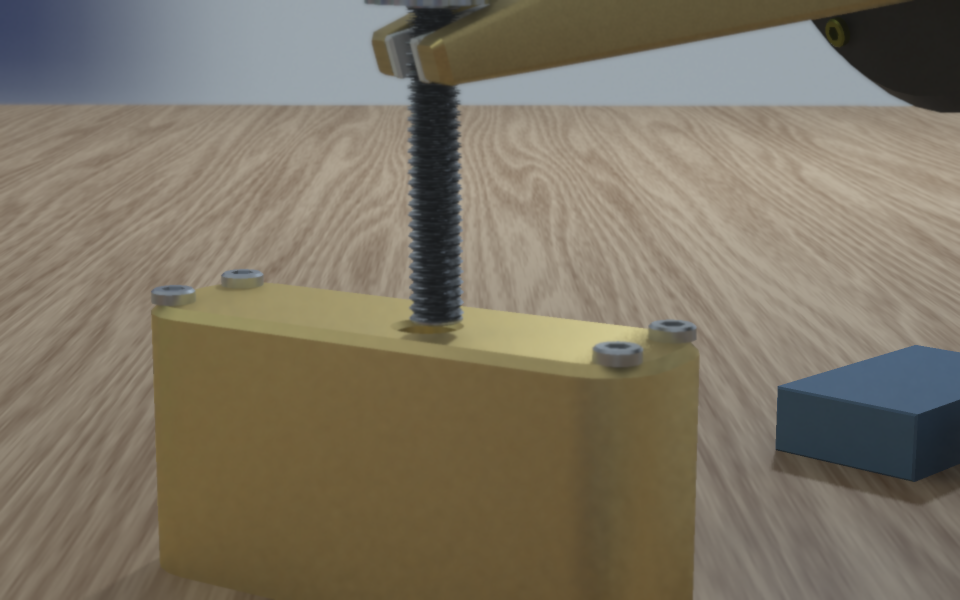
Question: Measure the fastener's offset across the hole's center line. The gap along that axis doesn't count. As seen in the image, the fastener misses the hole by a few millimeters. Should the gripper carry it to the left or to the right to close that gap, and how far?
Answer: To the left, 1 mm

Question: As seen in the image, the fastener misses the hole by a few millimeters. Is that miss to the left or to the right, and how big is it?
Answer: To the right, 1 mm

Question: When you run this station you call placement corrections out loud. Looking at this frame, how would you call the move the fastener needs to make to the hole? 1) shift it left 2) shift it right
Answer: 1

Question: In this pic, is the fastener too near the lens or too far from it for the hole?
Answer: Too near

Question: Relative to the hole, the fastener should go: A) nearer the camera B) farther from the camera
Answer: B

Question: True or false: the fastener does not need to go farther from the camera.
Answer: False
